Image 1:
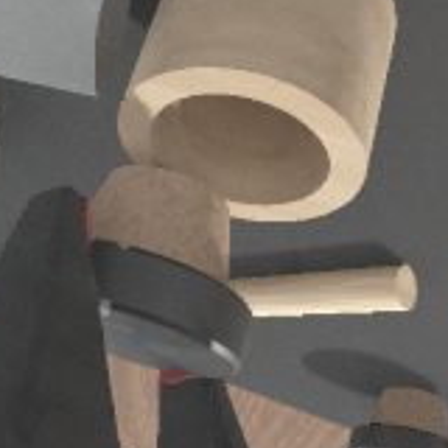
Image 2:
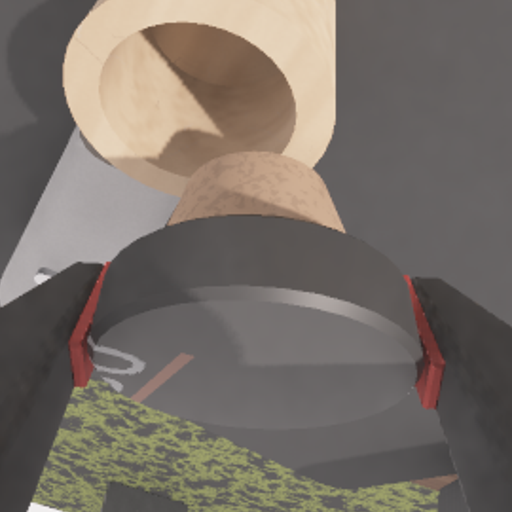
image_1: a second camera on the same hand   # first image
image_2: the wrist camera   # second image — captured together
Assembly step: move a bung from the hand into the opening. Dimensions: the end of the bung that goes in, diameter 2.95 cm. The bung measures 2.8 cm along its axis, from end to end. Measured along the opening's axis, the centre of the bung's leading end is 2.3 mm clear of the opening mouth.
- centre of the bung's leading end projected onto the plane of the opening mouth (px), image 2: [257, 189]
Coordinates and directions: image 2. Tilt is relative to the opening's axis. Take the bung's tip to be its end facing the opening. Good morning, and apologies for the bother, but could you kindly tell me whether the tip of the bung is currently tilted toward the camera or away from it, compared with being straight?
Toward
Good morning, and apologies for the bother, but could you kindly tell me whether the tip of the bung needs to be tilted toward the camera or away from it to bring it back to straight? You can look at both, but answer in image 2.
Away
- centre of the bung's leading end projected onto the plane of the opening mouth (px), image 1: [172, 186]
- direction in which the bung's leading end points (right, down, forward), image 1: [0.29, -0.92, 0.27]
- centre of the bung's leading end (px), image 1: [168, 197]
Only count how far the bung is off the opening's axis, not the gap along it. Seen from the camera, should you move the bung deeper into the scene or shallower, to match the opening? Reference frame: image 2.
Shallower
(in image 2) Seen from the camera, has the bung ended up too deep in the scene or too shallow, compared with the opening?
Too deep
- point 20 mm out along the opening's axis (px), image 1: [206, 261]
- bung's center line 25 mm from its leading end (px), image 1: [127, 324]
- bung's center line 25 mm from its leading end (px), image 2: [252, 355]
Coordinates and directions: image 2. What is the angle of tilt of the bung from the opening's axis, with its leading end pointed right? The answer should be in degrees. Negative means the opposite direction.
-6
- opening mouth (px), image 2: [195, 110]
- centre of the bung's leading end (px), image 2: [256, 199]
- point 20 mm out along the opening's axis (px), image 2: [161, 214]
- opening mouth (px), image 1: [237, 155]
